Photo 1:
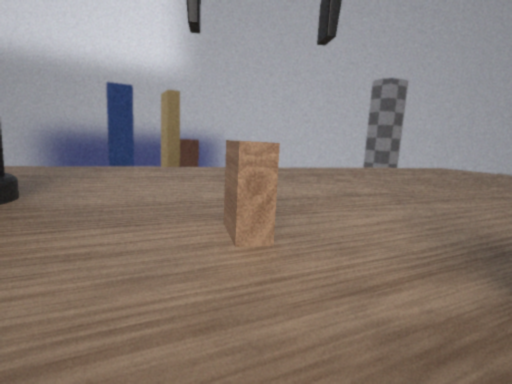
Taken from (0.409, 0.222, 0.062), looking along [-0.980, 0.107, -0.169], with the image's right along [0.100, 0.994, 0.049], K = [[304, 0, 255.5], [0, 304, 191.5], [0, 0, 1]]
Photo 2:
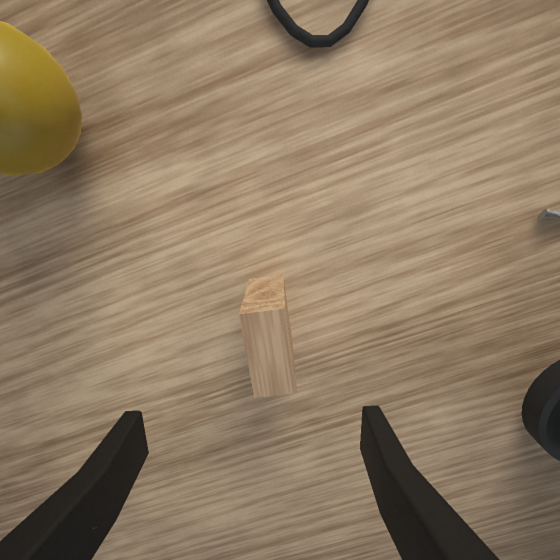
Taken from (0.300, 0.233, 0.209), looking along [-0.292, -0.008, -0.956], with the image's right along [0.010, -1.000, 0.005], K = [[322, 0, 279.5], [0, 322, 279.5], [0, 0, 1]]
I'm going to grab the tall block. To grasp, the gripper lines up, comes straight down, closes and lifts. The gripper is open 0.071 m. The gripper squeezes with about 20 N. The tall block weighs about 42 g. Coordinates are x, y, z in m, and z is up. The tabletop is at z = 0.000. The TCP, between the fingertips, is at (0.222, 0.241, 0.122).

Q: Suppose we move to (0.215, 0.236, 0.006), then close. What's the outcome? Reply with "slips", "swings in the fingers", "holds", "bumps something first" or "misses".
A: holds

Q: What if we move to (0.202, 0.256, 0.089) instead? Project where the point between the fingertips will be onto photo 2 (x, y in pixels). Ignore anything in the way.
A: (225, 413)

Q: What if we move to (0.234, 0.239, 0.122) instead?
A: (260, 400)

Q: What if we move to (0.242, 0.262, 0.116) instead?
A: (189, 368)

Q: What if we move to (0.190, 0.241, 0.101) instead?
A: (257, 458)
